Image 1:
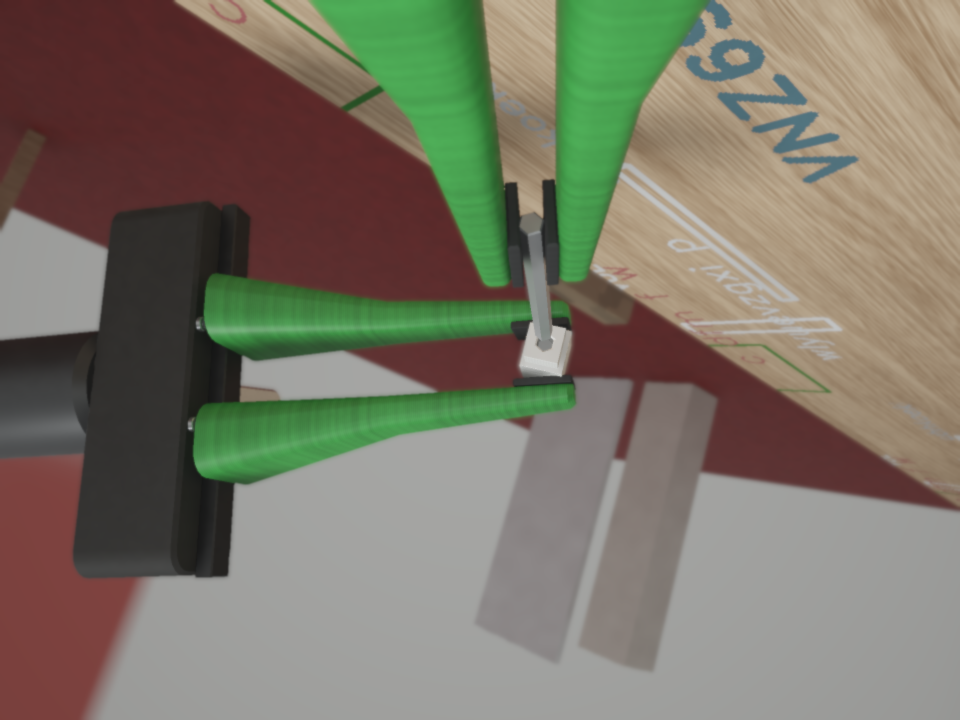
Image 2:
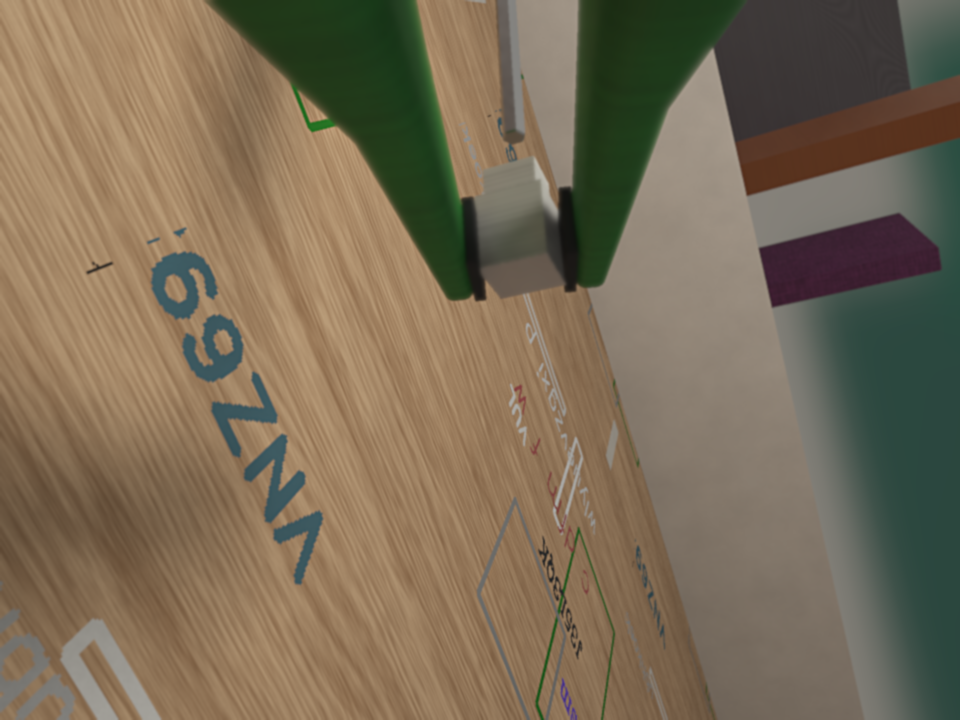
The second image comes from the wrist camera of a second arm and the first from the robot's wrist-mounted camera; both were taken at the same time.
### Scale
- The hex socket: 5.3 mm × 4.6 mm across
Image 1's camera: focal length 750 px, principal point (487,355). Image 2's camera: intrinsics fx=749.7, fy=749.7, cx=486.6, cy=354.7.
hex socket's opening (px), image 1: (545,342)
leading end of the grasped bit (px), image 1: (543,333)
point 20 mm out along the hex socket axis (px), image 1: (542,323)
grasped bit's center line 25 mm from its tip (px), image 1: (540,306)
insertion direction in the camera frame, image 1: [0.10, 0.24, 0.96]
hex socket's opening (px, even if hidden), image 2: (516,177)
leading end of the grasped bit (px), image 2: (514,137)
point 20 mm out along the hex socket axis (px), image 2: (511,102)
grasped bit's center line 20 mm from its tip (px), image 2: (509,67)
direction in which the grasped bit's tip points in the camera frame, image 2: [0.03, 0.91, -0.41]
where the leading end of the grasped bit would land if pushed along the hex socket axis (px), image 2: (516,177)
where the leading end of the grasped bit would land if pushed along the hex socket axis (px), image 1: (544,342)

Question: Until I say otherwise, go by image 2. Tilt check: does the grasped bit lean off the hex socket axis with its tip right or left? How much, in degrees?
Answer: 0 degrees

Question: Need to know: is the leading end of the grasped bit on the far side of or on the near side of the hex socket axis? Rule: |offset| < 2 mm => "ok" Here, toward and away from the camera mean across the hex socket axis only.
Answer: ok

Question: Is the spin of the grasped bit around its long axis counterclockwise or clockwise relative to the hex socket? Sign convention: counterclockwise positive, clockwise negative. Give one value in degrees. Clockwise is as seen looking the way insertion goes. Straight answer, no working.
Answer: 0
